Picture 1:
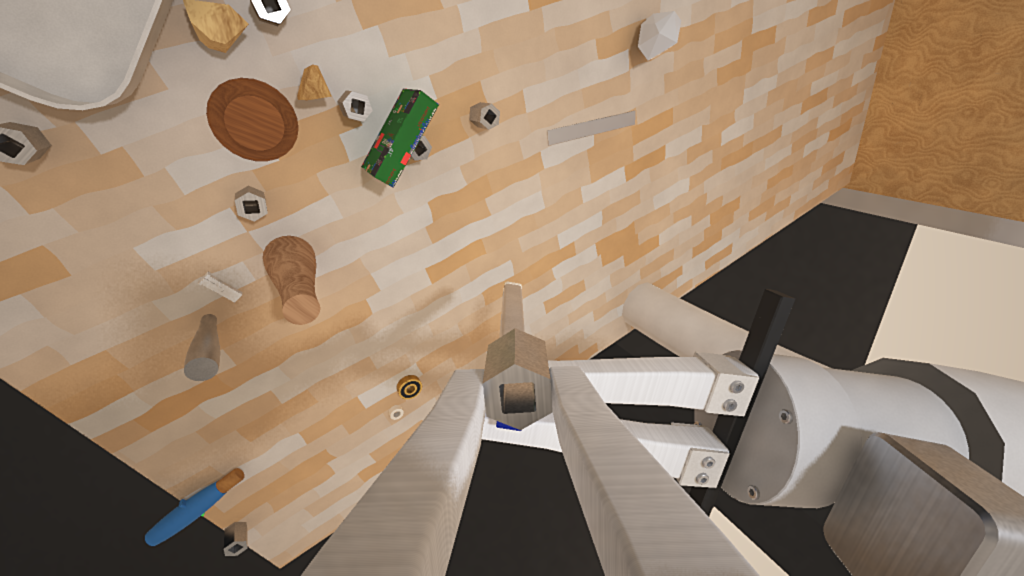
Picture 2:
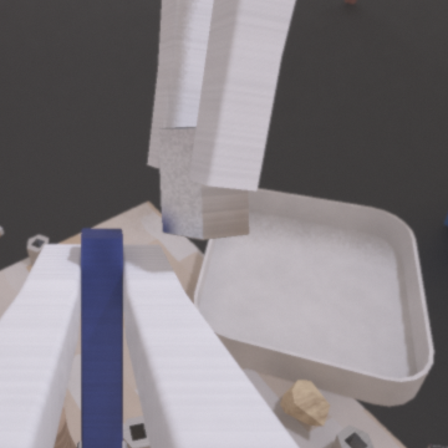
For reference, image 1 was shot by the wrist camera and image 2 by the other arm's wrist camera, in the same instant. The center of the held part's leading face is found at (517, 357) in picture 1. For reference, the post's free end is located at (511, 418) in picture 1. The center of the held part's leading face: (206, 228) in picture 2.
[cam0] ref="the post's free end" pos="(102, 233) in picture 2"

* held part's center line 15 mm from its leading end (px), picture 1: (517, 381)
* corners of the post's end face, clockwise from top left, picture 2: (82, 228), (121, 228), (123, 238), (80, 238)
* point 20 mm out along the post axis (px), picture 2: (102, 146)
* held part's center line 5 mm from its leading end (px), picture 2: (205, 207)
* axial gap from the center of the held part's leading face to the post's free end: 0.6 mm
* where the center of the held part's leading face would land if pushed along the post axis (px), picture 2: (206, 231)
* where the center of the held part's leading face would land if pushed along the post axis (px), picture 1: (517, 356)
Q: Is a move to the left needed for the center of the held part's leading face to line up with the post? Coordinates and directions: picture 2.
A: yes
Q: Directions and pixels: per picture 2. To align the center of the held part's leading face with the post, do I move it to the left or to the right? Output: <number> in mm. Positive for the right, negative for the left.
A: -24.1
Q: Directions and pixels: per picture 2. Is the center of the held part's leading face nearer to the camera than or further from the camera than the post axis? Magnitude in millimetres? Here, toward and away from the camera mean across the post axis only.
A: further, 4.4 mm
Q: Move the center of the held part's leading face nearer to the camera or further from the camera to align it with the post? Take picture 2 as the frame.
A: nearer
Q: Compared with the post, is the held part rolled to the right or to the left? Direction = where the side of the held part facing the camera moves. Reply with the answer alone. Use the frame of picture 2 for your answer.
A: right
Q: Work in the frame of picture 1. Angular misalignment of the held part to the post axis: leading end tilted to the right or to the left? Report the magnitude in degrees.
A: right, 1°
